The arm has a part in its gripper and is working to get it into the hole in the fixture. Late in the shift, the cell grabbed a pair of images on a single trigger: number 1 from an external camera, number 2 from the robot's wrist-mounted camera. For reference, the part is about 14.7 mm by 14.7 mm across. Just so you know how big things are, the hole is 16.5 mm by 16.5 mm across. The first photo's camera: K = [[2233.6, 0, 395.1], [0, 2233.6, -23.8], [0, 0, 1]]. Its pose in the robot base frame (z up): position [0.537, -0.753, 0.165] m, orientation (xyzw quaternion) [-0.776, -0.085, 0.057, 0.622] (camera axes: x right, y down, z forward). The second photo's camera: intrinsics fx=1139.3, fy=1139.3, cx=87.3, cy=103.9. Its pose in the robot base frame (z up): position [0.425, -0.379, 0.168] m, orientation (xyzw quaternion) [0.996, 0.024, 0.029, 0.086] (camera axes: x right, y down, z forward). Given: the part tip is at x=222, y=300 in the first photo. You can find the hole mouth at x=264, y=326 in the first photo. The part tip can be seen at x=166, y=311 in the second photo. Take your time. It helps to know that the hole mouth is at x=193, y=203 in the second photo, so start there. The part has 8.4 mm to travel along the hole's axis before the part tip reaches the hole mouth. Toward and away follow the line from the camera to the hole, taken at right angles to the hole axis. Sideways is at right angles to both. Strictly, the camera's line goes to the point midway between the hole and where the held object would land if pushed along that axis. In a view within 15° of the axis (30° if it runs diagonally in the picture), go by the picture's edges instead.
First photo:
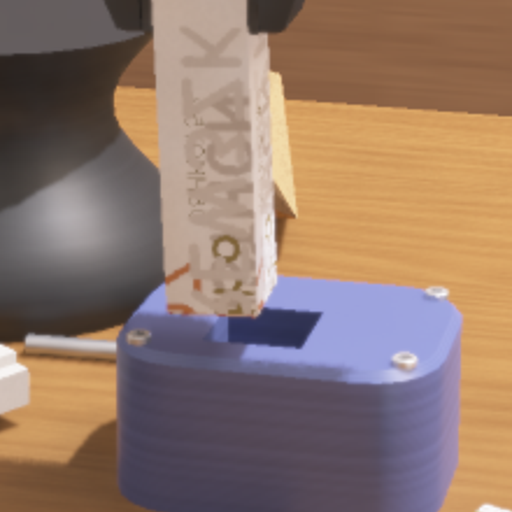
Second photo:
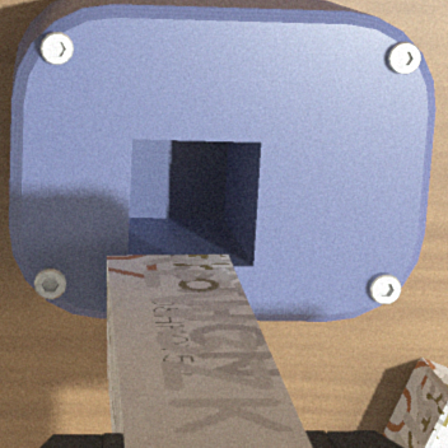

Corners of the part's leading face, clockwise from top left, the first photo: x=191, y=283, x=272, y=286, x=255, y=317, x=171, y=314
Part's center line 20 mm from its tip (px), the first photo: x=217, y=180
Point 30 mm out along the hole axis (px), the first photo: x=264, y=152
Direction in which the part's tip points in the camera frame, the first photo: [0.02, 0.98, 0.22]
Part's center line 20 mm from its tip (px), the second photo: x=182, y=379
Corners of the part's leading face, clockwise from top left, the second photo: x=111, y=258, x=222, y=257, x=221, y=362, x=111, y=363
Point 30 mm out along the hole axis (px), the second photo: x=236, y=279
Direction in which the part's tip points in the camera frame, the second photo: [-0.01, -0.18, 0.98]
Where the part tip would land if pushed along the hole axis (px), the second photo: x=158, y=288
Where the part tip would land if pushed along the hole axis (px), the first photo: x=222, y=349
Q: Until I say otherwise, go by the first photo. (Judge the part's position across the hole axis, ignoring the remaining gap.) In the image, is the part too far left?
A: Yes
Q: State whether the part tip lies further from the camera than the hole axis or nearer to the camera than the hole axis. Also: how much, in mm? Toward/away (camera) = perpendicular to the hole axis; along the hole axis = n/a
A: 10.0 mm nearer
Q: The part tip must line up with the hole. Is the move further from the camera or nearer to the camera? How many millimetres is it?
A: 10.0 mm further
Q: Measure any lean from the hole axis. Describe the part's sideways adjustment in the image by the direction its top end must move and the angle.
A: Right, 2°
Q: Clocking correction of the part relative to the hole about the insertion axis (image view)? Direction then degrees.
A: CW 2 deg
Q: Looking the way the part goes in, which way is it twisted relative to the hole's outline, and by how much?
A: Counterclockwise, 2°
